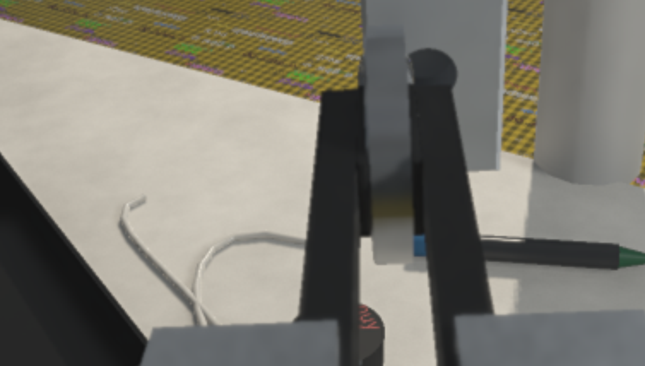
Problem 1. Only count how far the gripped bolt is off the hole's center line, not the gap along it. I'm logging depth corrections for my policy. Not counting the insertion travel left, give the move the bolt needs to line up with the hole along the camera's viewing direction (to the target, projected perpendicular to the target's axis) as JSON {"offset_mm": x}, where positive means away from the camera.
{"offset_mm": 2.0}
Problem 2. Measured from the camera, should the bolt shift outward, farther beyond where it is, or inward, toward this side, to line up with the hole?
Outward
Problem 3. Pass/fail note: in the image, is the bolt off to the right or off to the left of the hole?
Off to the left
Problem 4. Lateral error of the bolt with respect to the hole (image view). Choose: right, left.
Left
